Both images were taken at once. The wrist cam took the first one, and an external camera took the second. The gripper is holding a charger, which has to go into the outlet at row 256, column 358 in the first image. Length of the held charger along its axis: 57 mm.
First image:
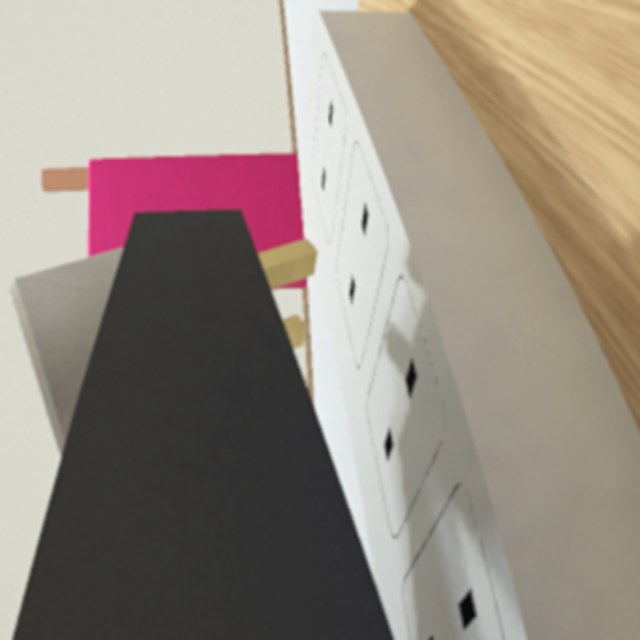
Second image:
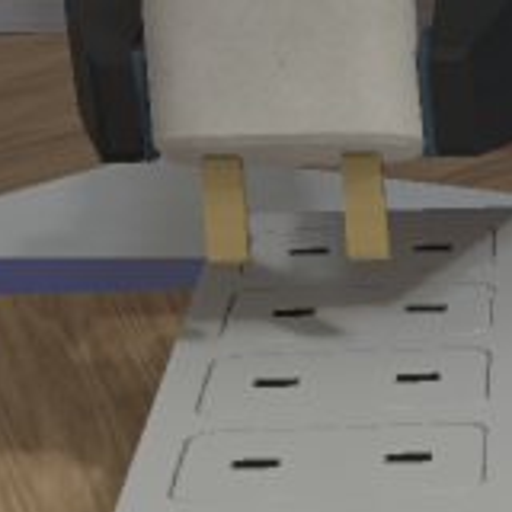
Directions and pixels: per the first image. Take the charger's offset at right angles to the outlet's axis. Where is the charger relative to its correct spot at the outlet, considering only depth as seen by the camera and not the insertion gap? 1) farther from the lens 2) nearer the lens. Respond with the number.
2
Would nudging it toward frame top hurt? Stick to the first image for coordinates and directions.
No
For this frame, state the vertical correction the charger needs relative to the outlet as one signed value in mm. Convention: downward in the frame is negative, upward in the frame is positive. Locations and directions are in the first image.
+7.9 mm
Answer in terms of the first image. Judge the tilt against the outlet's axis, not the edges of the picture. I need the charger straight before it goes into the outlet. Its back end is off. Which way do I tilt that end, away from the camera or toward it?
Away from the camera.
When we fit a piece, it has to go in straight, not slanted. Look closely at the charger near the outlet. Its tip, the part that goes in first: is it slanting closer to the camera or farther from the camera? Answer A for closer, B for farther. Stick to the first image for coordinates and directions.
B
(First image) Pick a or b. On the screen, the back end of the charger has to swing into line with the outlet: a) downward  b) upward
b
